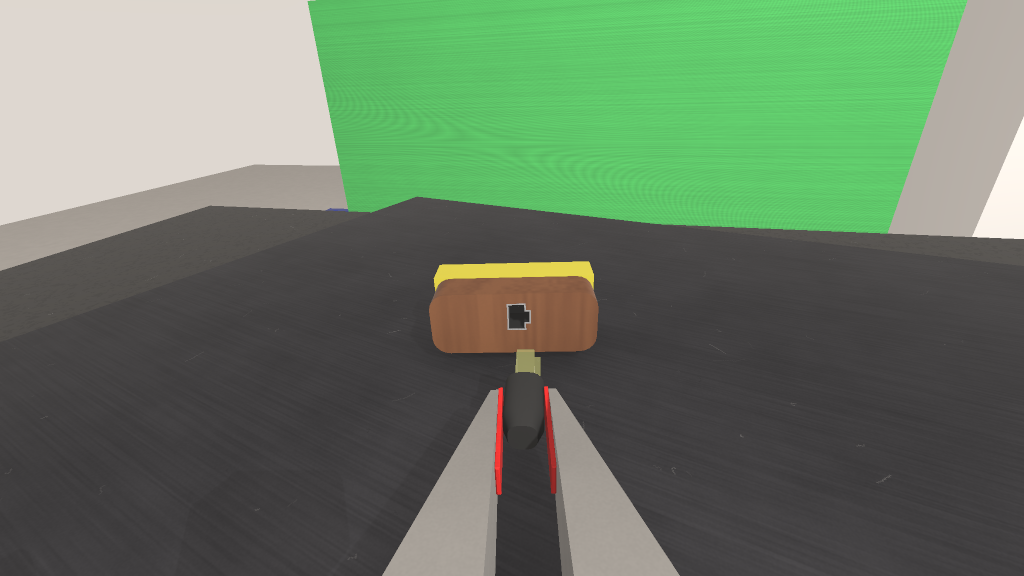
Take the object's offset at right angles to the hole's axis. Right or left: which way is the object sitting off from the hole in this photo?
right
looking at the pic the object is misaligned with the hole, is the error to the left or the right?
to the right
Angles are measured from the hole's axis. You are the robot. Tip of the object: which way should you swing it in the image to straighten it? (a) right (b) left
b
